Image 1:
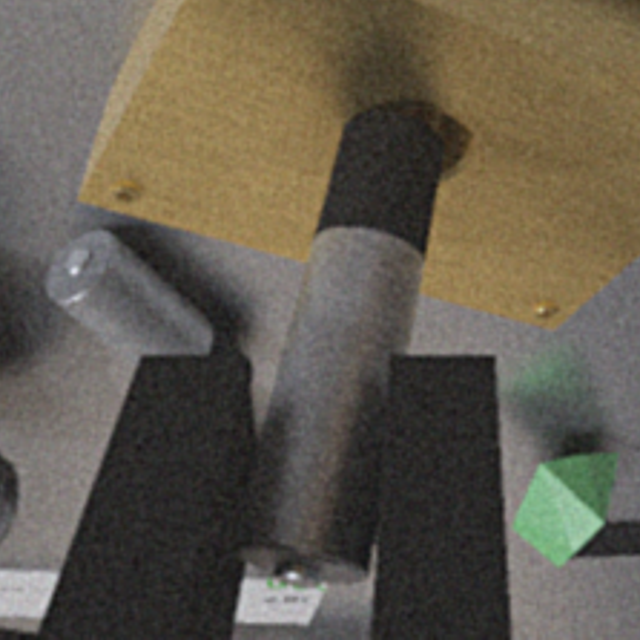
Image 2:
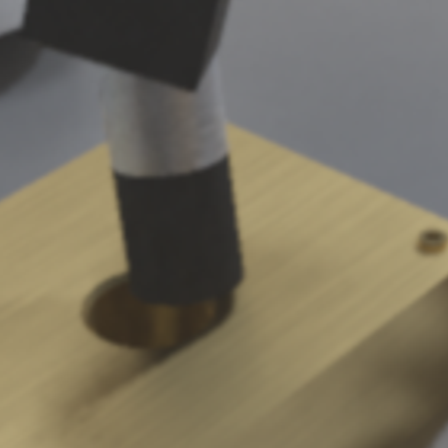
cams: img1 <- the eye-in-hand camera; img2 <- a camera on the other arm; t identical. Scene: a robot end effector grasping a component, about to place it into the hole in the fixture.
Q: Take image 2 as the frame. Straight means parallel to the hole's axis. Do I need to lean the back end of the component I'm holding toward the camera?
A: Yes.

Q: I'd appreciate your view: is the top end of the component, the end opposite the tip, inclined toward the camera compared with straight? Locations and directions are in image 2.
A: No

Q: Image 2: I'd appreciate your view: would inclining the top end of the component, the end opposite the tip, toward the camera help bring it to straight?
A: Yes

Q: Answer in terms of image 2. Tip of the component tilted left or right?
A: Right

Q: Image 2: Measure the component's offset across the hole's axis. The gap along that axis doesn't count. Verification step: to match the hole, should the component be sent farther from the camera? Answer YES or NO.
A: NO

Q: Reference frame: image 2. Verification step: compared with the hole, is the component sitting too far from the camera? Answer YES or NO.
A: YES

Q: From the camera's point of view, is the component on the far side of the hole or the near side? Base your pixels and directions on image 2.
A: The far side

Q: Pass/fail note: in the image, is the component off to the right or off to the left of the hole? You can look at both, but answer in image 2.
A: Off to the right

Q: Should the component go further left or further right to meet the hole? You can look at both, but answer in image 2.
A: left

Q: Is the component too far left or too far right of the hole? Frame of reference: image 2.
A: right
